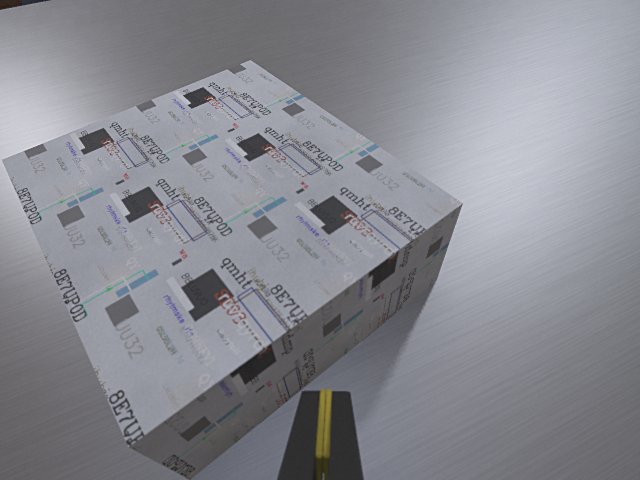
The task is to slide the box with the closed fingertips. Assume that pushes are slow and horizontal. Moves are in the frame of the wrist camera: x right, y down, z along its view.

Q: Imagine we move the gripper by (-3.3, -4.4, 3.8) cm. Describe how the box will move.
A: It slides along with almost no turn.

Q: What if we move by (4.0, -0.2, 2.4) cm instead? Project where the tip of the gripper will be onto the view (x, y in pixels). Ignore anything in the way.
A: (424, 369)

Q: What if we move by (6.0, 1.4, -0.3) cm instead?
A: (508, 444)
